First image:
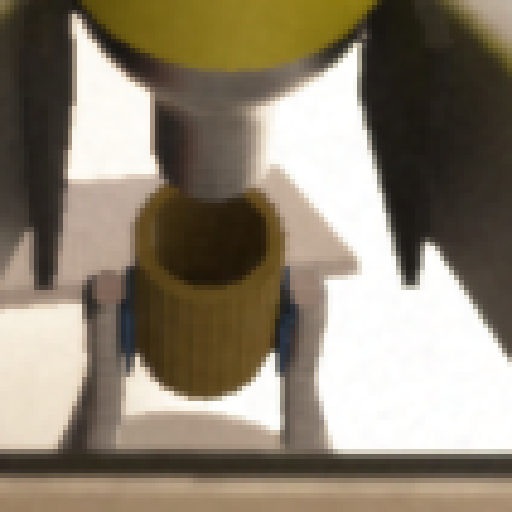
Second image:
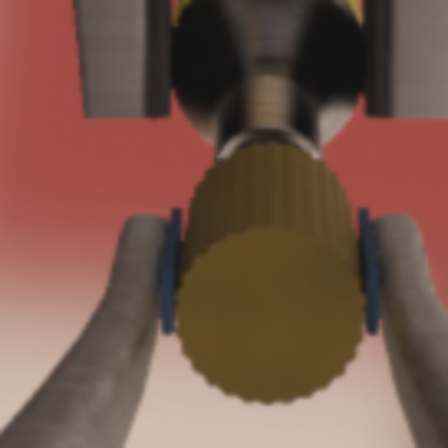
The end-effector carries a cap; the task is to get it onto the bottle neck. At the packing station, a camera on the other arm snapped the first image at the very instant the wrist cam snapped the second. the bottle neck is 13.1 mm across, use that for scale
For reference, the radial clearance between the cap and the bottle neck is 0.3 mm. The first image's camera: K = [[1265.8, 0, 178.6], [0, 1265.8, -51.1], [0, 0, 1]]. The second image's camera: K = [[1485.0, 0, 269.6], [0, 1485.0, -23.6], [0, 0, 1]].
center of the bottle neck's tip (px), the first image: (211, 144)
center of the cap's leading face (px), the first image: (209, 234)
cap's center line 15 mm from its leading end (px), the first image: (205, 303)
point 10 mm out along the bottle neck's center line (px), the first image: (208, 188)
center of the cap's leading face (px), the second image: (270, 221)
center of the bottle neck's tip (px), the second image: (268, 176)
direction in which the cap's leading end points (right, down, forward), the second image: [0.00, -0.21, 0.98]
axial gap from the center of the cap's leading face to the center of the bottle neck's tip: 15.7 mm
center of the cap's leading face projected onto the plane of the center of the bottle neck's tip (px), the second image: (269, 154)
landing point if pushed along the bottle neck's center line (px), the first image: (213, 169)

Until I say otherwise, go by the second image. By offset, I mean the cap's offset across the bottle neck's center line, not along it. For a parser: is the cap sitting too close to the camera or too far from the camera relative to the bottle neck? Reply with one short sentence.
It is too close to the camera.

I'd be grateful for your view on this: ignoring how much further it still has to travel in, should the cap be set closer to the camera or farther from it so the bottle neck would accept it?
farther

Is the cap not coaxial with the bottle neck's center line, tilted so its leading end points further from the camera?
yes

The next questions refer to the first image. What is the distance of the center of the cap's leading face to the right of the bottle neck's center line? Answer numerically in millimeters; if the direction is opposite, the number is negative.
0.4
